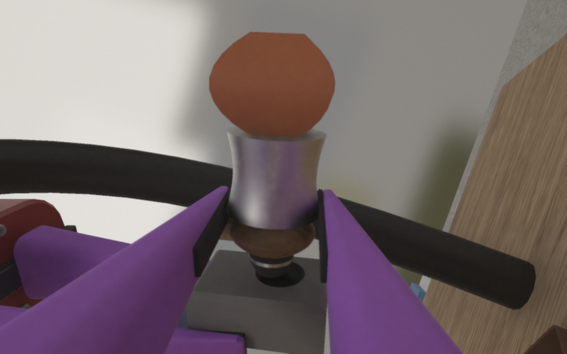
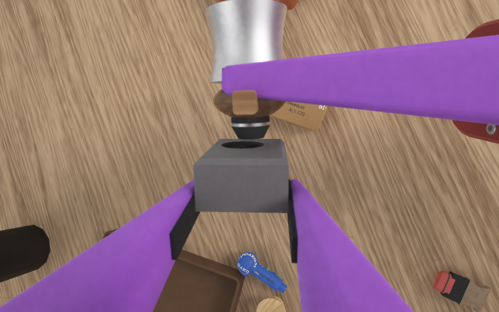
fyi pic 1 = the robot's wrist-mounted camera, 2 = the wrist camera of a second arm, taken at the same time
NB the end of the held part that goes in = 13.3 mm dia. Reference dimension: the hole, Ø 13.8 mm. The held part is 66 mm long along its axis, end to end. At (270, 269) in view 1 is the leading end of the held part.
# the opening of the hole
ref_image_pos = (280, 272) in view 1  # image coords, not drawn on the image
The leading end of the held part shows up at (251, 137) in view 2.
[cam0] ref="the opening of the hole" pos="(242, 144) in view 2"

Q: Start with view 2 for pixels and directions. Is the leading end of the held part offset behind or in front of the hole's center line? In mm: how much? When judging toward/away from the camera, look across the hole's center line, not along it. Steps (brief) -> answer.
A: View 2: tip at (251, 137), hole at (242, 144)
View 1: tip at (270, 269), hole at (280, 272)
Let g be the gap along the axis, d the offset away from view 2's camera, and s the offset to the right in view 2
s ≈ 3.0 mm
In view 2 it looks 2.3 mm out along the axis: 0.99 g + 0.17 d = 2.3
In view 1 it looks -2.9 mm across the axis (right is positive): 1.0 d - 0.07 s = -2.9
Solving: g = 2.8 mm, d = -2.7 mm
Answer: In front, 2.7 mm
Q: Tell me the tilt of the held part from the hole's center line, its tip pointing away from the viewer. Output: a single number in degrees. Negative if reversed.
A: -2
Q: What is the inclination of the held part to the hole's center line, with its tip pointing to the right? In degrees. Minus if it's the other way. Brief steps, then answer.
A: Tip at (251, 137)
30 mm back along its center line: (247, 48)
If it were straight, that would be at (250, 47)
The difference has a component of 2.5 px to the left
At about 3.02 px/mm, that's 2.5 / 3.02 = 0.8 mm
Its back end leans asin(0.8 / 30) = 2° that way, so its tip points to the right
Answer: 2
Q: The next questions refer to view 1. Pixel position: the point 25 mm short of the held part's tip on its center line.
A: (274, 190)
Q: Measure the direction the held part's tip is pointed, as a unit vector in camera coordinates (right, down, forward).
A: [-0.05, 0.96, 0.28]
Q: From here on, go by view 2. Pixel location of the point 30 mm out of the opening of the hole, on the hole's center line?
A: (241, 57)
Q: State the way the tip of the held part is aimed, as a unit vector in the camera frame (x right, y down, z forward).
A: [0.04, 0.98, 0.18]
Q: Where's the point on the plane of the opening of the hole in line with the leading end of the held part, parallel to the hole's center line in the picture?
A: (251, 145)
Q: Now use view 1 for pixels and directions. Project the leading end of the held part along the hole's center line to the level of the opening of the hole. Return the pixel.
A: (270, 277)
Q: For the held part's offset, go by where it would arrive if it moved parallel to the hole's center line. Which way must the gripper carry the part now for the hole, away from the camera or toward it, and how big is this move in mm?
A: Away from the camera, 2.8 mm.
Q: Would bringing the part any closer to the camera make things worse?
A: Yes
